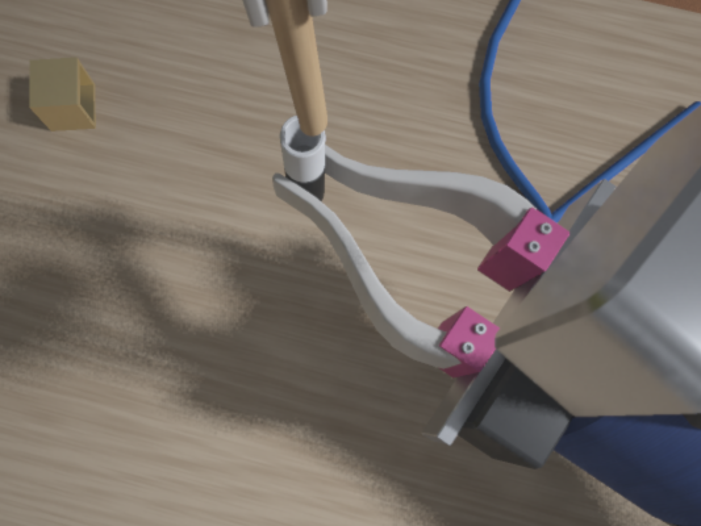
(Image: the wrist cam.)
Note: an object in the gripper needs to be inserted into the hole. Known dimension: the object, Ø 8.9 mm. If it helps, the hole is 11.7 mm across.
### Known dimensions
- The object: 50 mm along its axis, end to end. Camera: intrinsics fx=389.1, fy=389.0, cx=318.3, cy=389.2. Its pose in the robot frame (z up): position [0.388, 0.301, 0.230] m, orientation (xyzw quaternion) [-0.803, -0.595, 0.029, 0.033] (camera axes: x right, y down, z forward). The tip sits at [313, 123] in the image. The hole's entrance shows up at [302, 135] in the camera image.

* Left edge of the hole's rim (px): [284, 135]
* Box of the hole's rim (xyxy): [284, 118, 319, 151]
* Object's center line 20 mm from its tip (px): [303, 73]
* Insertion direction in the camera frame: [0.01, 0.09, 1.00]
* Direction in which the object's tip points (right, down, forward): [0.13, -0.03, 0.99]
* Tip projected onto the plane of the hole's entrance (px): [314, 142]
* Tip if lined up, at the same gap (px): [301, 116]
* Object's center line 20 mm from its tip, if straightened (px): [312, 64]
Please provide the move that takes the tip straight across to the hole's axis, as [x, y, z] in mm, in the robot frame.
[-3.7, -3.1, 0.0]
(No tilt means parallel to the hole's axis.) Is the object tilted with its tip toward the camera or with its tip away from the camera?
It's tilted 6° with its tip away from the camera.
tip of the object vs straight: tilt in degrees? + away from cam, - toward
+6°
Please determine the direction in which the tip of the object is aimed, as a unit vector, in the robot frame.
[-0.07, 0.15, -0.99]
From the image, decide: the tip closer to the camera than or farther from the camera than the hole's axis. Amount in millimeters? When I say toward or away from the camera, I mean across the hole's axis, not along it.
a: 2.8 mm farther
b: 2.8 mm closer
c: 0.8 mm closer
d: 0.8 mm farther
b
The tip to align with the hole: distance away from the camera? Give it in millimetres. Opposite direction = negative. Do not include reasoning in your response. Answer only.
2.8
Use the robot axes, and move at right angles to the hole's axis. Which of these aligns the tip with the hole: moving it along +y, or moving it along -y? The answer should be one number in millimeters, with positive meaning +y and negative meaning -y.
-3.1
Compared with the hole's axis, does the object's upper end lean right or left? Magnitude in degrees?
7° left
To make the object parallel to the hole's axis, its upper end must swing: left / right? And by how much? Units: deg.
7° right
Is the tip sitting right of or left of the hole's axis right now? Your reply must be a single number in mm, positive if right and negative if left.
3.9
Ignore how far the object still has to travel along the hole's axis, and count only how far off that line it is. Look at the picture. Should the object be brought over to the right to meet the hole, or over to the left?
left
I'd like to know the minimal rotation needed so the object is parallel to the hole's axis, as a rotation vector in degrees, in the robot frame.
[-8, -4, 0]
